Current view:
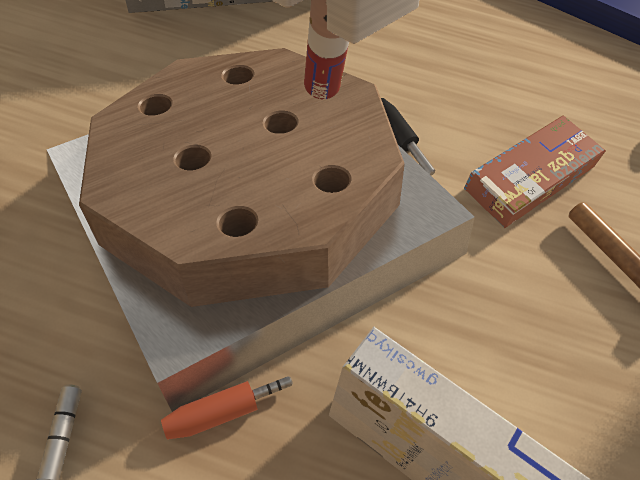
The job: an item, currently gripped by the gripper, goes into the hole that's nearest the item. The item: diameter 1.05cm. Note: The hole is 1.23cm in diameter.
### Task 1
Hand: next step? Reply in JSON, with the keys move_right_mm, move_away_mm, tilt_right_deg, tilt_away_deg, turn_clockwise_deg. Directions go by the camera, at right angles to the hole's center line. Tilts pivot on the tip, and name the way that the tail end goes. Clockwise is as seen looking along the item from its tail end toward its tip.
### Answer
{"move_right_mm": 2.5, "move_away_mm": 4.4, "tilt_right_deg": -5, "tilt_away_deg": 22, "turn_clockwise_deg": 0}
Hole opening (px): [331, 178]
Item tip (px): [322, 83]
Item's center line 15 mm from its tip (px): [326, 52]
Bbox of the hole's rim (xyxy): [314, 166, 349, 191]
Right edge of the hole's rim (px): [349, 178]
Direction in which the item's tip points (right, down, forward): [-0.07, 0.29, 0.95]
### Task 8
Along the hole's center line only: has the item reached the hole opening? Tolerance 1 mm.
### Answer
No
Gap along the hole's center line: 42.2 mm
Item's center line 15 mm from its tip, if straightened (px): [321, 36]
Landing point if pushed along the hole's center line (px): [324, 187]
